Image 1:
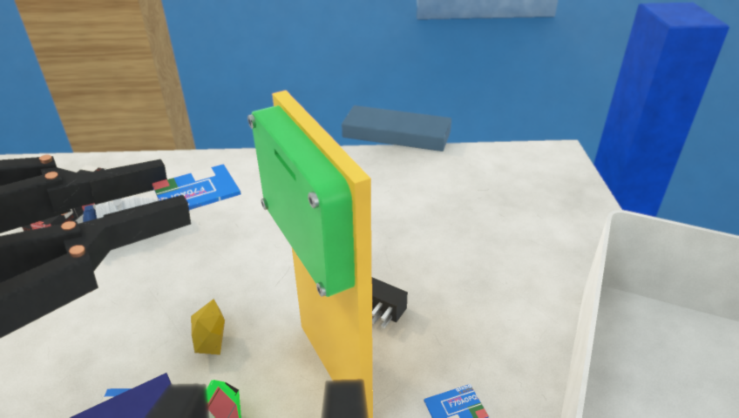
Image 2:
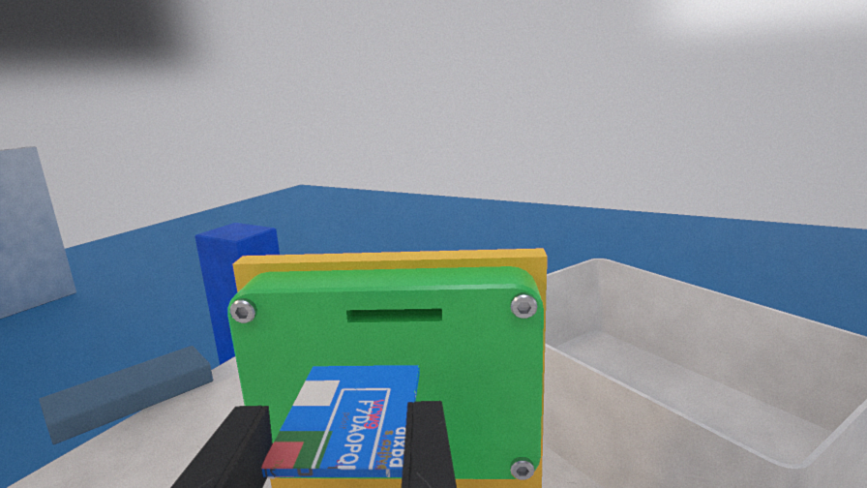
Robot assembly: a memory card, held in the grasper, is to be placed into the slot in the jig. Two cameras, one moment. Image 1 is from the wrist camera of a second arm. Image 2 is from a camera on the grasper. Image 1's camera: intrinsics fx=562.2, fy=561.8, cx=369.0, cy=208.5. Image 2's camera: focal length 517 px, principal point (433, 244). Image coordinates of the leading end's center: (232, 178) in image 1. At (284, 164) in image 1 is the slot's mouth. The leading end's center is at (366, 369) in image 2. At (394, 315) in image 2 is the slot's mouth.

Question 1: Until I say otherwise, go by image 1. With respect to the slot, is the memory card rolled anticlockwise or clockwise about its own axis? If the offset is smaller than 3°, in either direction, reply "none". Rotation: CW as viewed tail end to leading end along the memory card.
none
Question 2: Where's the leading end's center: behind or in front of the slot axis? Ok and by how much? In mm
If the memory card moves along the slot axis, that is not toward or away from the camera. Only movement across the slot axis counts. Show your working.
Image 1: leading end at (232, 178), slot at (284, 164)
Image 2: leading end at (366, 369), slot at (394, 315)
Let g be the gap along the axis, d the offset away from image 1's camera, and s the offset downward in image 1
s ≈ -0.3 mm
In image 1 it looks 23.7 mm out along the axis: 0.97 g + 0.26 d = 23.7
In image 2 it looks -2.7 mm across the axis (right is positive): -0.61 d + 0.79 s = -2.7
Solving: g = 23.4 mm, d = 4.0 mm
Answer: Behind, 4.0 mm
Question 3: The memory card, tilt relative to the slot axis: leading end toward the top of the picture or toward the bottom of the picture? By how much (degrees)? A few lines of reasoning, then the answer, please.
Leading end at (232, 178)
30 mm back along its center line: (163, 198)
If it were straight, that would be at (163, 198)
The difference has a component of 0.0 px toward the top of the picture
At about 2.39 px/mm, that's 0.0 / 2.39 = 0.0 mm
Its tail end leans asin(0.0 / 30) = 0° that way
Answer: 0°
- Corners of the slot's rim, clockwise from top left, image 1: (273, 147), (295, 175), (296, 182), (274, 154)
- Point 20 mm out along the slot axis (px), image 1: (241, 176)
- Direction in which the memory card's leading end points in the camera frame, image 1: [0.88, -0.30, 0.38]
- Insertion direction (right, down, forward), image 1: [0.88, -0.30, 0.37]
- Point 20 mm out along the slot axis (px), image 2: (383, 353)
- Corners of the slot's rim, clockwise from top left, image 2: (346, 310), (441, 308), (442, 321), (347, 322)
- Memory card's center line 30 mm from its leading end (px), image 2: (334, 464)
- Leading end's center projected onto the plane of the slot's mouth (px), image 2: (381, 322)
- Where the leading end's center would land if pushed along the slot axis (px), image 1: (282, 164)
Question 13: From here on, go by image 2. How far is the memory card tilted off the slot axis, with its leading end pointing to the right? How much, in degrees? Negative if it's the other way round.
0
